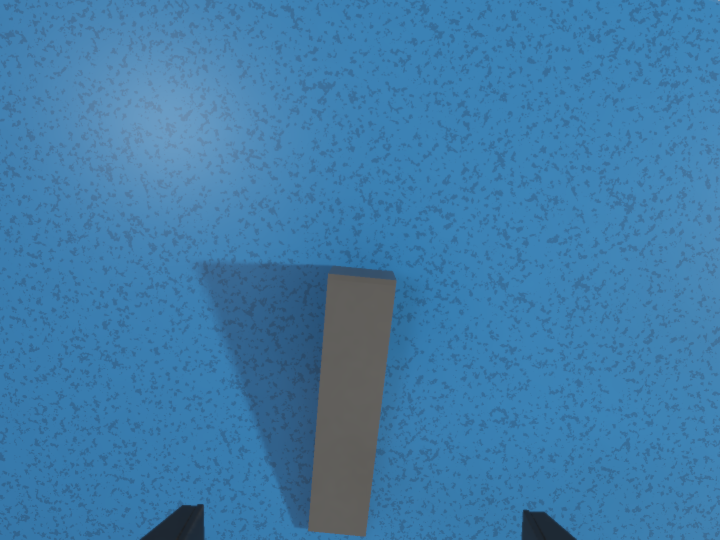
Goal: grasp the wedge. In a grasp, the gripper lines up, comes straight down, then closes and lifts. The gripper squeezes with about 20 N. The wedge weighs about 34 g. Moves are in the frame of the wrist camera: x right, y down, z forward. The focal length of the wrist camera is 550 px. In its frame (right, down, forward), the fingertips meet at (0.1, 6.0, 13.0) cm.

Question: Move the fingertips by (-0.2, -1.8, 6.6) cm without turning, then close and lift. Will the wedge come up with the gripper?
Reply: No.

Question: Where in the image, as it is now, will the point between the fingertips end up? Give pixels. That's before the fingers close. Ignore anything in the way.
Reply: (357, 387)
